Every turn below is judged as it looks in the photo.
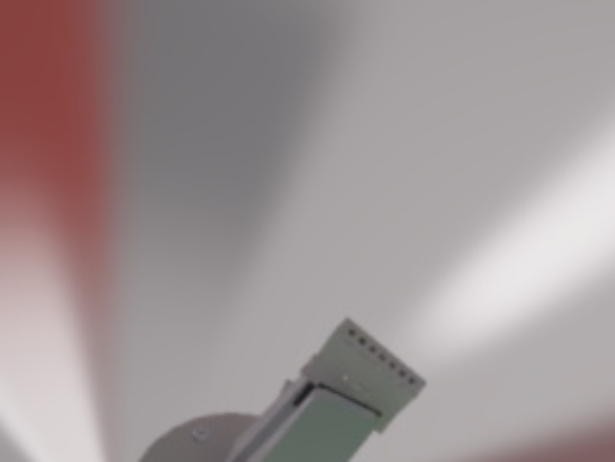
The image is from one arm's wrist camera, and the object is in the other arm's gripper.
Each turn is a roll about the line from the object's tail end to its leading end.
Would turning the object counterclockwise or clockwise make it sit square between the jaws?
Counterclockwise
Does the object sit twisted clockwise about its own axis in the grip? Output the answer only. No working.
Yes
